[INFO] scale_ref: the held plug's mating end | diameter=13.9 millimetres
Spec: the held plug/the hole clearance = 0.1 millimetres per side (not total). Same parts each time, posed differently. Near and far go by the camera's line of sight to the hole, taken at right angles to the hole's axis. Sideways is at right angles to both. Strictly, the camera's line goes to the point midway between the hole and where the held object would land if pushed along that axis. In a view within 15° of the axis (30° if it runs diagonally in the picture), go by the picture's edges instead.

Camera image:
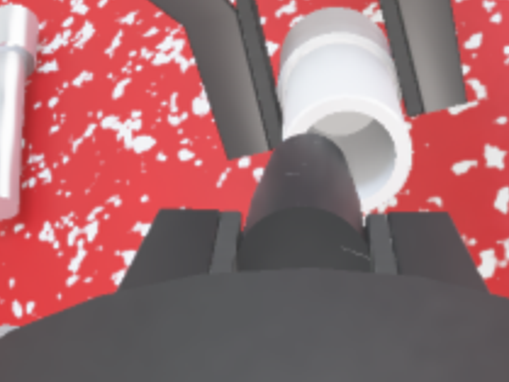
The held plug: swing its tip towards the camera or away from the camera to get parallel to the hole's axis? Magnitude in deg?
0 degrees

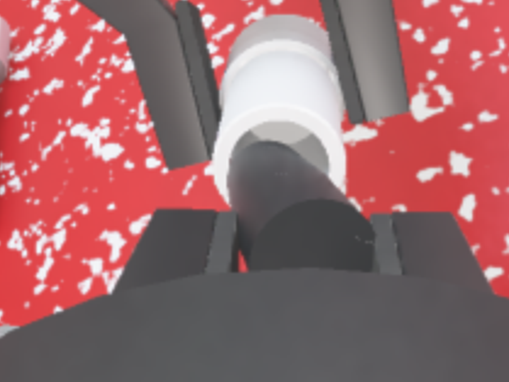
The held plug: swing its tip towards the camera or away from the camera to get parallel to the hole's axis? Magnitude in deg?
4 degrees towards

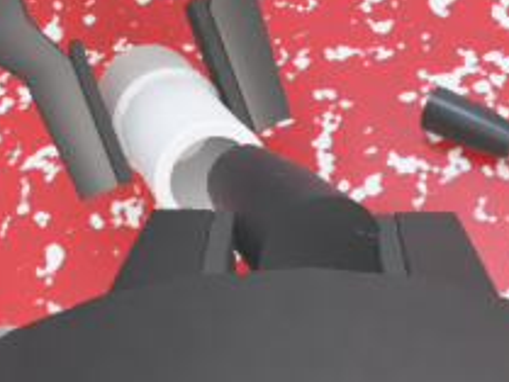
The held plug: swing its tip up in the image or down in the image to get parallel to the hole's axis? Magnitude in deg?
3 degrees up

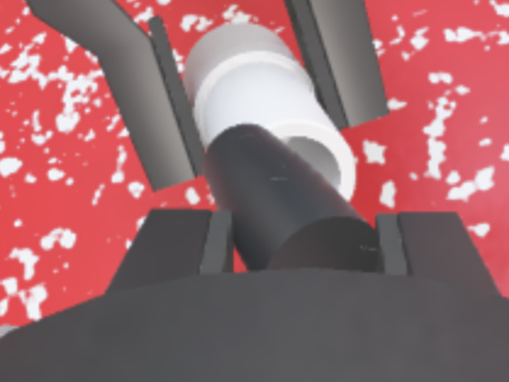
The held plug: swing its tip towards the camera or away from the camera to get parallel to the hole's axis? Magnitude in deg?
10 degrees away
